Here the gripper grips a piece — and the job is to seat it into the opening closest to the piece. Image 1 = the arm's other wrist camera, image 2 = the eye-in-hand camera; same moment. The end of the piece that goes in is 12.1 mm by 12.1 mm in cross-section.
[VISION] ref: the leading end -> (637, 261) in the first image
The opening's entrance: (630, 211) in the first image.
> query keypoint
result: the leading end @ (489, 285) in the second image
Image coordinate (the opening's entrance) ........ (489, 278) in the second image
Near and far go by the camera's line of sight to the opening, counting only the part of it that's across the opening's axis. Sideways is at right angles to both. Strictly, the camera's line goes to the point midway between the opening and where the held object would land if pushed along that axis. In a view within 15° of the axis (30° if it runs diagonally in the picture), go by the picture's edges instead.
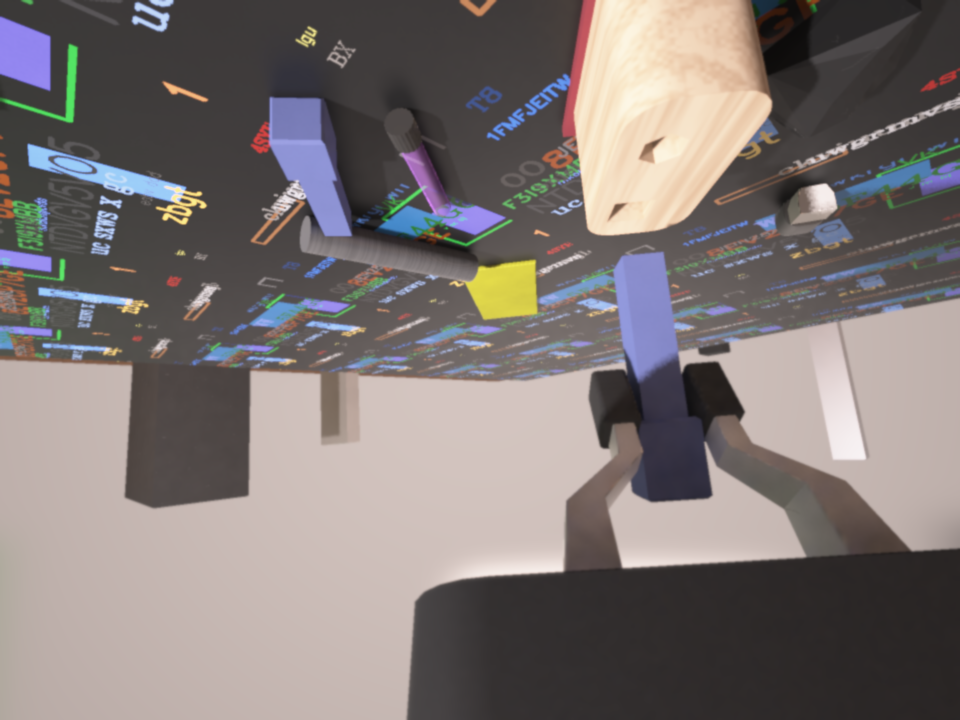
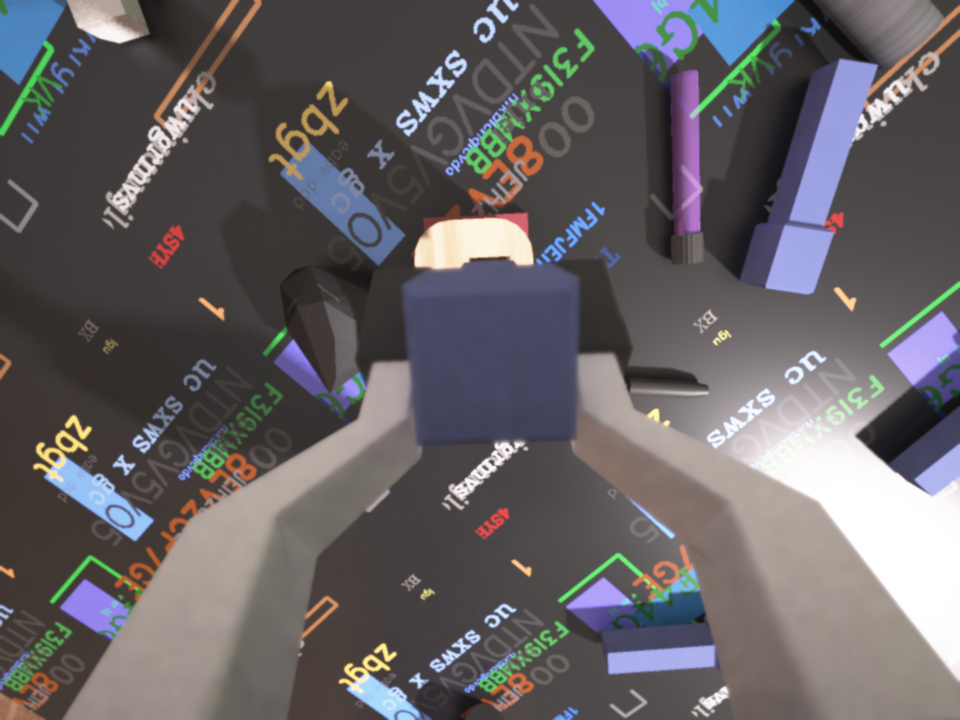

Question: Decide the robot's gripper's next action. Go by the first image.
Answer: It's lined up and straight, so slide it straight in.
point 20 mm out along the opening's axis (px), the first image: (638, 271)
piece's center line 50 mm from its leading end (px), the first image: (659, 422)
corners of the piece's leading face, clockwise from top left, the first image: (622, 255), (663, 252), (650, 267), (613, 270)
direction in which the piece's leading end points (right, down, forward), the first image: [-0.07, -0.98, 0.17]
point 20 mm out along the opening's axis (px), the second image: (489, 287)
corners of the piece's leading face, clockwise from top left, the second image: (464, 261), (513, 259), (514, 308), (466, 310)
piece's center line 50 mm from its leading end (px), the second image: (491, 326)
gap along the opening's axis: 17 mm
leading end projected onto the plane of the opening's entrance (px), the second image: (489, 278)
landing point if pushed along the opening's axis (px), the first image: (630, 211)
